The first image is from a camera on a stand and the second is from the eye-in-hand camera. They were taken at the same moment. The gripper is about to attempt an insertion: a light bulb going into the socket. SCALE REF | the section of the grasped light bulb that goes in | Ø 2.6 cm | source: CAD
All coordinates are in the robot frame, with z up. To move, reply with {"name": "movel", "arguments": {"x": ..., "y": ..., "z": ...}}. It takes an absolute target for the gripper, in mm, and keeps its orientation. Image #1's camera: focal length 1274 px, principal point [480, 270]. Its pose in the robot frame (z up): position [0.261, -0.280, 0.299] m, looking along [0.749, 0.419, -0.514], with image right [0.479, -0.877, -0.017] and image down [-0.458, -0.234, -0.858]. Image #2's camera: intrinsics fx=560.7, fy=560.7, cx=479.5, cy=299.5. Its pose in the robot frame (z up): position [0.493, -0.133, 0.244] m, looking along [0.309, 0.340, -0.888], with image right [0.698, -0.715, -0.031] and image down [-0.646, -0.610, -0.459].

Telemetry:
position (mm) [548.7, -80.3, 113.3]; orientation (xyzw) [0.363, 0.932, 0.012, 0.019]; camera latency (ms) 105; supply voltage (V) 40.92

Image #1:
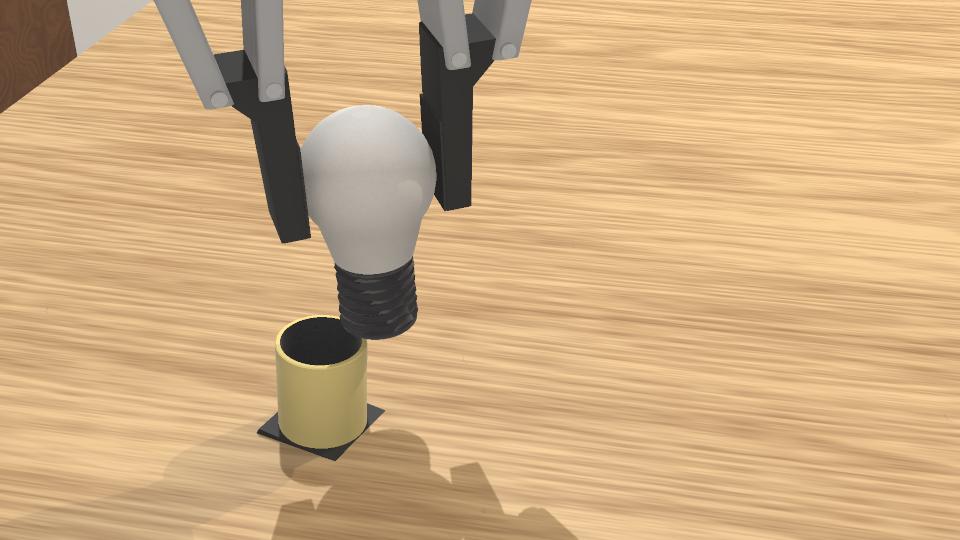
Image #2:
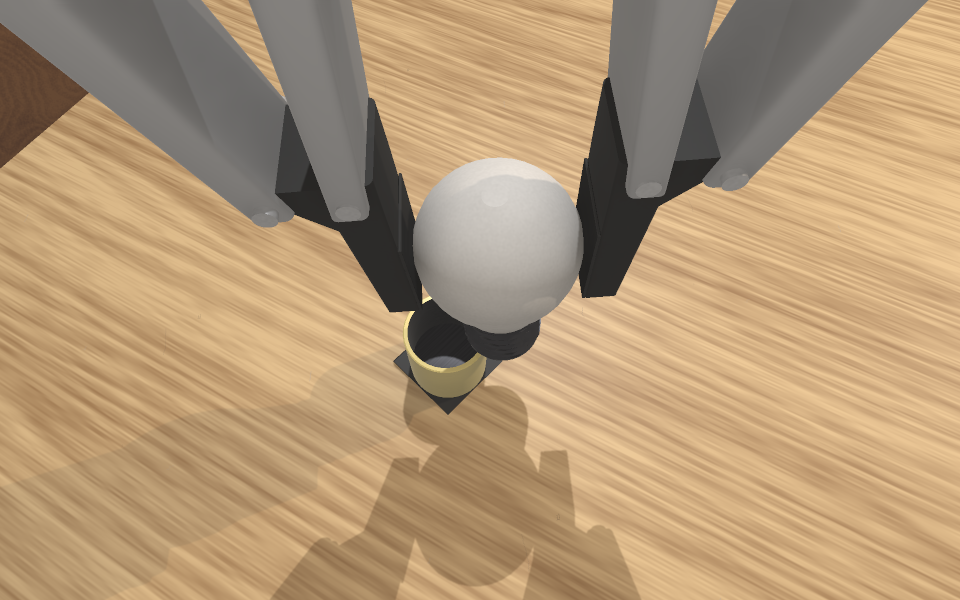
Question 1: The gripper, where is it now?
[548.7, -80.3, 113.3]
